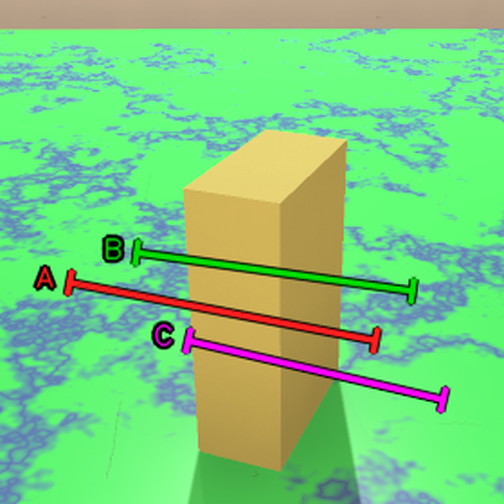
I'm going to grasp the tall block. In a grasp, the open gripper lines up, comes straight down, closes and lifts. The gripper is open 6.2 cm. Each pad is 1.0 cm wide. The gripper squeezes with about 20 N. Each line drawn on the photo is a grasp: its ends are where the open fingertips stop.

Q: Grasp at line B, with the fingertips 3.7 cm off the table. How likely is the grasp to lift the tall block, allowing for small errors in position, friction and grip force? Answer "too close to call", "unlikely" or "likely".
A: likely
